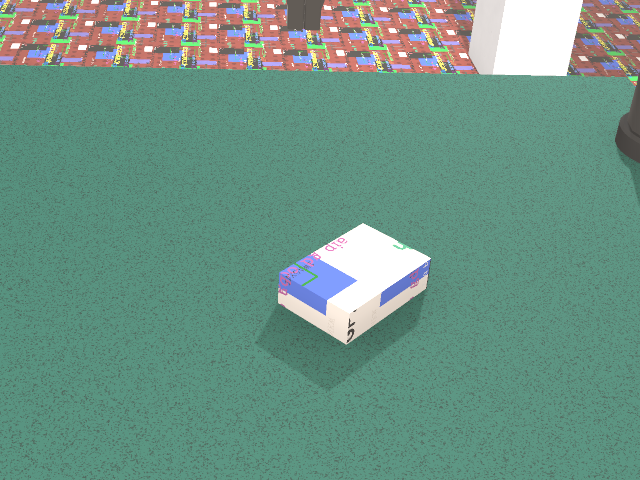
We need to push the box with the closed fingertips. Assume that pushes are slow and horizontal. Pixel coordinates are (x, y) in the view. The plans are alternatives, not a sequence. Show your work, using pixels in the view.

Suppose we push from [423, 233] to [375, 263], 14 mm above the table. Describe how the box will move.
Center of mass: [355, 280]
Looking along the push, its line passes 1 mm right of the center of mass.
That leaves almost no lever to turn it.
Answer: It slides along with almost no turn.

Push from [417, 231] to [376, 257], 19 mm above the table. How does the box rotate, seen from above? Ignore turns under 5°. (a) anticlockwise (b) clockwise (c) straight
Center of mass: [355, 280]
Looking along the push, its line passes 1 mm right of the center of mass.
That leaves almost no lever to turn it.
Answer: c

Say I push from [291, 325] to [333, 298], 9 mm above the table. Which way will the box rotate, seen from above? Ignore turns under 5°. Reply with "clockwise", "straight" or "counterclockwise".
Center of mass: [355, 280]
The line of the push goes through the center of mass.
That leaves almost no lever to turn it.
Answer: straight
